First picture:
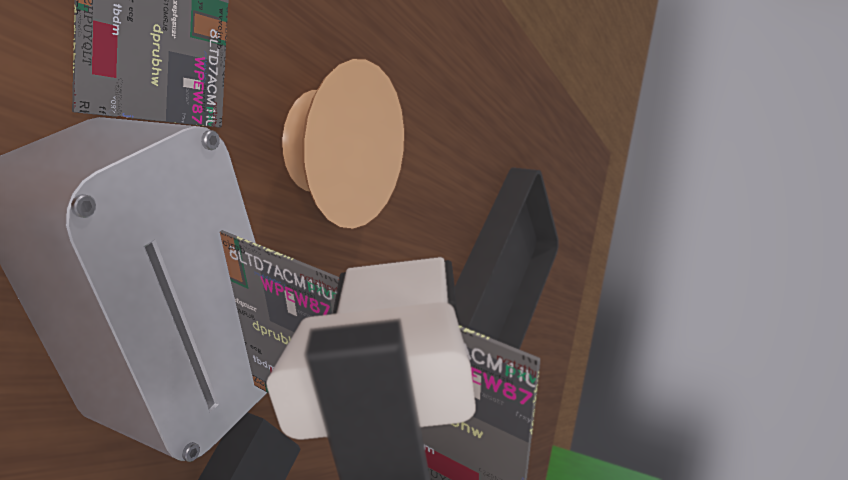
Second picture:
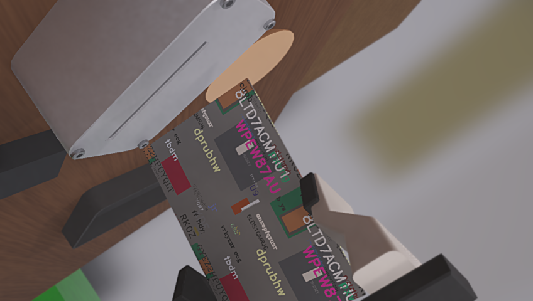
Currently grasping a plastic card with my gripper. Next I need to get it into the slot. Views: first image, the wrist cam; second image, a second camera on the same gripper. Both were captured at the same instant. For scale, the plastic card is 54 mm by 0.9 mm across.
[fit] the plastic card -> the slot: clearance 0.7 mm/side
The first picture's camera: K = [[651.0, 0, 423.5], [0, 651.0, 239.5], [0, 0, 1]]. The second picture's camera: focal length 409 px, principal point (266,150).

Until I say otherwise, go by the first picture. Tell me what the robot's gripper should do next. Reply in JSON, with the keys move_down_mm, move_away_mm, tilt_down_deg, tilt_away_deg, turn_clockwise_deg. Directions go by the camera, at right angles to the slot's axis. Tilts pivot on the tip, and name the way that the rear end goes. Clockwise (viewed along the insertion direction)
{"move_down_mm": 8.8, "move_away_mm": -4.2, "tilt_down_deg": -8, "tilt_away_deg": -4, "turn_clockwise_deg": 0}
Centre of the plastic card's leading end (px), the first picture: (239,314)
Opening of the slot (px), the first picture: (184,332)
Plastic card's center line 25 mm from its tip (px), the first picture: (309,347)
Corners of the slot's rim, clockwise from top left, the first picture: (146,247), (153,243), (216,403), (210,409)
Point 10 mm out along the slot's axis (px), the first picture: (210,340)
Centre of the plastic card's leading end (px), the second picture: (192,115)
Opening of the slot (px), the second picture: (155,94)
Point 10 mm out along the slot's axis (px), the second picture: (170,115)
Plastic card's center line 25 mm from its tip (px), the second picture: (221,172)
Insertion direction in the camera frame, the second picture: [-0.59, -0.80, 0.12]
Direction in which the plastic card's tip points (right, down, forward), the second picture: [-0.47, -0.87, 0.13]
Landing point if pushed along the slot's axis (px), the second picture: (173,90)
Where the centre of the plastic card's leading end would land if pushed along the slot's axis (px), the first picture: (206,304)
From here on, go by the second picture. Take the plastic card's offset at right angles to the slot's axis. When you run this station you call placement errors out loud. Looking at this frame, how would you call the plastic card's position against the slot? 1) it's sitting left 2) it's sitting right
2
